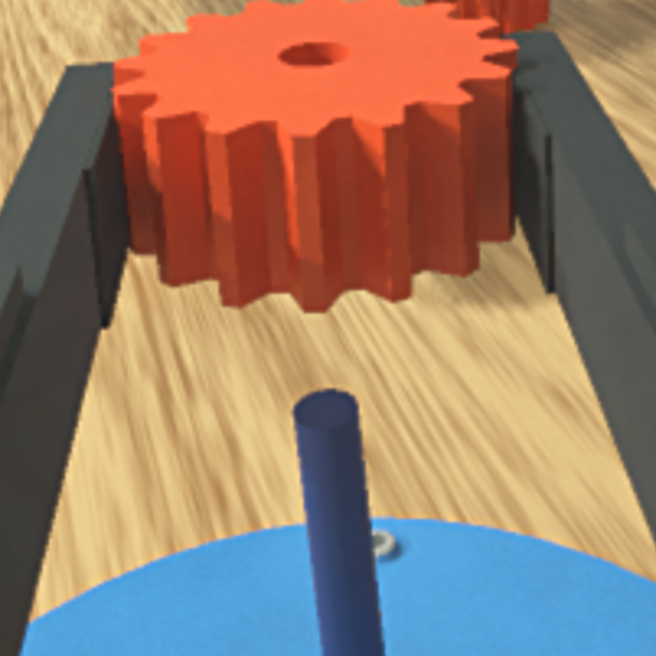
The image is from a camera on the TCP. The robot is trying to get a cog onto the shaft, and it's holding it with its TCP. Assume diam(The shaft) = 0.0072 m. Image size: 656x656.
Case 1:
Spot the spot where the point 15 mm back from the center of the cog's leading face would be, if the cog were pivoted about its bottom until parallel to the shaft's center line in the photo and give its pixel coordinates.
(310, 78)
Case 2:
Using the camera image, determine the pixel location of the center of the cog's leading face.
(324, 208)
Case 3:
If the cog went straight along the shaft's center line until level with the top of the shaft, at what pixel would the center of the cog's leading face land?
(344, 383)
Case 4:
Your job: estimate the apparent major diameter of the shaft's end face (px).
67 px
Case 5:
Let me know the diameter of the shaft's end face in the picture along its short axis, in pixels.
40 px
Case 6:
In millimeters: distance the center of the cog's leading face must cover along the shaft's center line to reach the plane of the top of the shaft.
21 mm
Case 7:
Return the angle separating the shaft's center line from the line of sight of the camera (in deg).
55.9°
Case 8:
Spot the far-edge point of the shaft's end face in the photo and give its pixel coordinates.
(323, 389)
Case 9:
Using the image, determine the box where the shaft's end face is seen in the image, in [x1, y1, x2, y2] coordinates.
[292, 388, 358, 429]
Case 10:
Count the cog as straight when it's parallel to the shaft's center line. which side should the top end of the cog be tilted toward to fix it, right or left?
left
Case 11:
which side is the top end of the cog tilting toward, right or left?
right
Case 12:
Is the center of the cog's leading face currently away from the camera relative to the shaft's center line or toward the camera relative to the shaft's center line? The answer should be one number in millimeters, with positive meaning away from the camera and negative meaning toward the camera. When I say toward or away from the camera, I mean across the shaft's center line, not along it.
4
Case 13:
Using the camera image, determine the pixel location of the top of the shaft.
(325, 408)
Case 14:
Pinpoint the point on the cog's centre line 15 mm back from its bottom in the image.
(316, 77)
